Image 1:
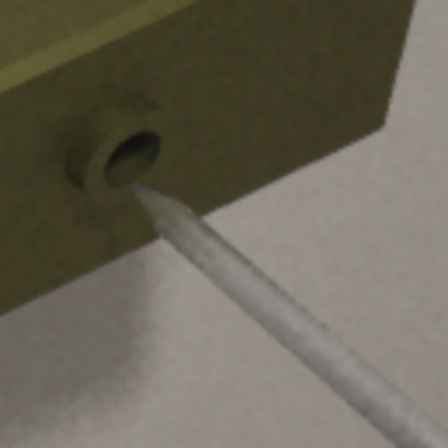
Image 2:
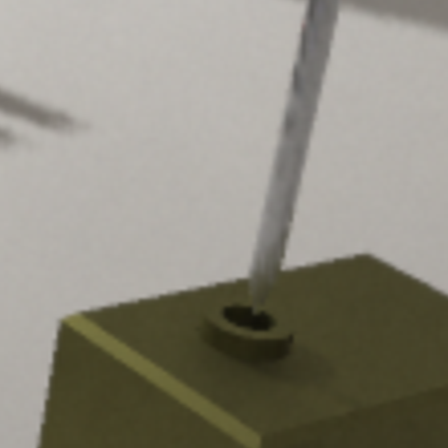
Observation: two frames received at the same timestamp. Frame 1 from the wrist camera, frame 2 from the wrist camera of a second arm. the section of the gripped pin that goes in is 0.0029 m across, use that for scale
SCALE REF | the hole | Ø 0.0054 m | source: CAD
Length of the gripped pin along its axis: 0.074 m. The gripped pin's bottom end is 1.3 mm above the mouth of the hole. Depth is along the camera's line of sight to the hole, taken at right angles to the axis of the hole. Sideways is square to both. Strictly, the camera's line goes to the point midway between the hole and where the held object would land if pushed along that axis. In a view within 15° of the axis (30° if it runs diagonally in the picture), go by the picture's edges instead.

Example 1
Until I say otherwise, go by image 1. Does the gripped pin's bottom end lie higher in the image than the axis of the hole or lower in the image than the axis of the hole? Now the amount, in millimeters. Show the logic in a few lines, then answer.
Tip at (133, 185), hole at (132, 159)
Gap along the axis ≈ 1.3 mm
Pushed straight in, it lands at (122, 176)
Its miss has a component of 19.3 px down in the image
Scale that way ≈ 13.06 px/mm
Offset = 19.3 / 13.06 = 1.5 mm
Final answer: 1.5 mm lower
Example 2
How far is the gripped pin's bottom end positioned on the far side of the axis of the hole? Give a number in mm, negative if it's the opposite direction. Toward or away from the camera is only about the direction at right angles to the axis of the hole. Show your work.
Image 1: tip at (133, 185), hole at (132, 159)
Image 2: tip at (255, 313), hole at (248, 317)
Let g be the gap along the axis, d the offset away from image 1's camera, and s the offset downward in image 1
s ≈ 1.5 mm
In image 1 it looks 1.5 mm out along the axis: 0.83 g + 0.55 d = 1.5
In image 2 it looks 0.6 mm across the axis (right is positive): 1.0 d - 0.09 s = 0.6
Solving: g = 1.3 mm, d = 0.7 mm
Final answer: 0.7
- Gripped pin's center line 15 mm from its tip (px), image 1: (269, 305)
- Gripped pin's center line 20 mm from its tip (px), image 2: (296, 126)
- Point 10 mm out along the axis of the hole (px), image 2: (268, 226)
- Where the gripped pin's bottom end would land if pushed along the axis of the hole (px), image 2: (253, 325)
